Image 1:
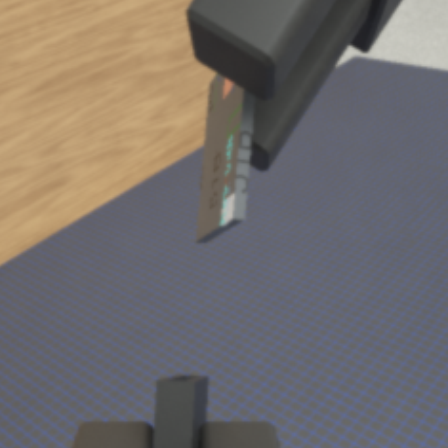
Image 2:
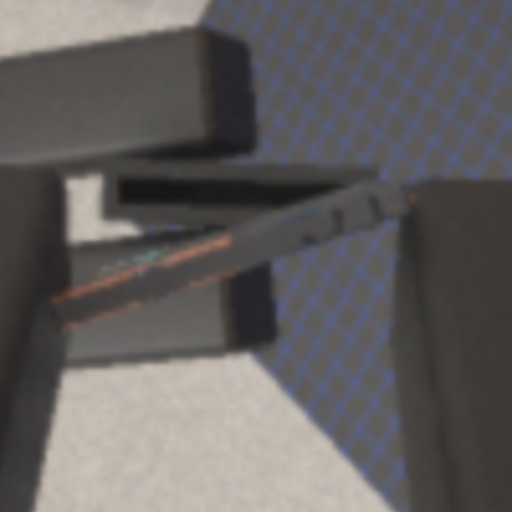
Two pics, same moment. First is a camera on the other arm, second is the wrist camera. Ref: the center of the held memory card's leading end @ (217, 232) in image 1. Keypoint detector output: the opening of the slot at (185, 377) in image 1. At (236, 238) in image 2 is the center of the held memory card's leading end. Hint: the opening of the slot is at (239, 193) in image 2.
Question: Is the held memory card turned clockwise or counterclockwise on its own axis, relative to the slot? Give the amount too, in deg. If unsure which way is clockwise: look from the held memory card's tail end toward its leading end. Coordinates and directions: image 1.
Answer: counterclockwise, 20.3 degrees
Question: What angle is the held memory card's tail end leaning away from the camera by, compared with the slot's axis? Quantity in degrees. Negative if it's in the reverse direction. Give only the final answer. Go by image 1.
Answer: -0.4
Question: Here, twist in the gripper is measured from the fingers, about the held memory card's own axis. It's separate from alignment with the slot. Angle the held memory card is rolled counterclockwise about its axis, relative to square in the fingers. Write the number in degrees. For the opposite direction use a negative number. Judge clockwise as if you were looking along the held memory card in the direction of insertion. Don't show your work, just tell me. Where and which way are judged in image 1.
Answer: 20.3
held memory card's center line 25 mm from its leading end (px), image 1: (229, 95)
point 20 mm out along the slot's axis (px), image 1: (191, 270)
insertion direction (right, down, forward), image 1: [-0.05, 1.00, 0.03]
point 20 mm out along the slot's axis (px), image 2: (239, 187)
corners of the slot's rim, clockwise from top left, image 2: (118, 176), (361, 183), (360, 211), (117, 203)
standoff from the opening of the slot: 27 mm
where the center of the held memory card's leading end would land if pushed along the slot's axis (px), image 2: (237, 238)
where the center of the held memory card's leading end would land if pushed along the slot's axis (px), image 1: (209, 379)
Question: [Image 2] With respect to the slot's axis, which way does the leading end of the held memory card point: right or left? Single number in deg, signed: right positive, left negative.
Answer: 0.3
